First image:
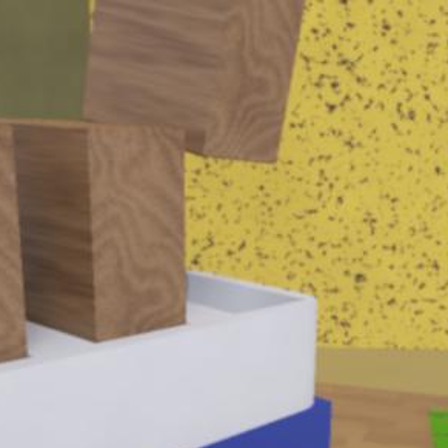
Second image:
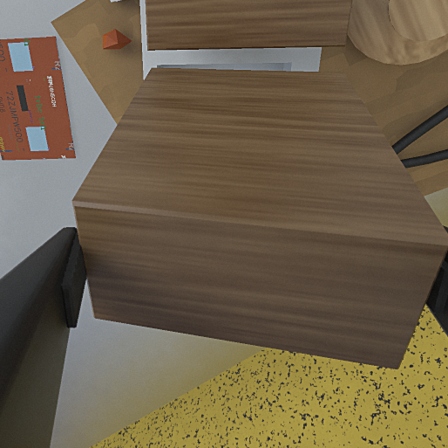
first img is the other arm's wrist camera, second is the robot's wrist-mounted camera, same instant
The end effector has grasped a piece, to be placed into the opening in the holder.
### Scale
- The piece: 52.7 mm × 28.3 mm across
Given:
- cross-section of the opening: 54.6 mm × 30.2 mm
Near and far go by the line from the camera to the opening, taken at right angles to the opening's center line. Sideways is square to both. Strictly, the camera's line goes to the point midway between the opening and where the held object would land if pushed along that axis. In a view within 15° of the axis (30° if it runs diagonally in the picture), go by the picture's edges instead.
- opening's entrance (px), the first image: (209, 291)
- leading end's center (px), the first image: (177, 141)
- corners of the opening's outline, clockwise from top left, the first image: (116, 284), (188, 273), (306, 299), (235, 314)
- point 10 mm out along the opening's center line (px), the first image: (209, 260)
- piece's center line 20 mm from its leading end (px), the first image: (188, 69)
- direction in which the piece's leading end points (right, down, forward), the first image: [-0.20, 0.93, 0.31]
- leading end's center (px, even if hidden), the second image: (240, 113)
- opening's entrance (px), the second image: (222, 98)
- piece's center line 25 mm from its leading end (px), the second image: (239, 160)
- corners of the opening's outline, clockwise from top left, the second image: (156, 64), (291, 62), (284, 130), (158, 131)
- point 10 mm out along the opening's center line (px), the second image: (224, 107)
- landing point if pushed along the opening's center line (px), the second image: (224, 71)
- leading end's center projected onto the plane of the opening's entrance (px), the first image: (179, 296)

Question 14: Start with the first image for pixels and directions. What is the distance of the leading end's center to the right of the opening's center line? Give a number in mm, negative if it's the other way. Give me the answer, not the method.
-9

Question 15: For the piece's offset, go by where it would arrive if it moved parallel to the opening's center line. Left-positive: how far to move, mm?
-9 mm

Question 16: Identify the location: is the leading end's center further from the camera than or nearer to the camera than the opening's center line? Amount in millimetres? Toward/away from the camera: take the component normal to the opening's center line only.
nearer, 8 mm

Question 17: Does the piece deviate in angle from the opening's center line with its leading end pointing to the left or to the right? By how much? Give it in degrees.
left, 9 deg

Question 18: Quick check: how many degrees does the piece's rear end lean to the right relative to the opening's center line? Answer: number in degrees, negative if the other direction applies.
9

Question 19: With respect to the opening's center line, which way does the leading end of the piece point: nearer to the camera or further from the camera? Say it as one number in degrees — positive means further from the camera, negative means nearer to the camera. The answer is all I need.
3

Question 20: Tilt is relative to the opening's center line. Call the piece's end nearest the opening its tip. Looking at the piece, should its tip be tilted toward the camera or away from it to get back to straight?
toward

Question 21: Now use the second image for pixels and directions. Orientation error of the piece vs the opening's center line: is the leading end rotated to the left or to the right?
right

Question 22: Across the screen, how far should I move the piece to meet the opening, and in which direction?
4 mm to the left

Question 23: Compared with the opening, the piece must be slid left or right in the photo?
Left
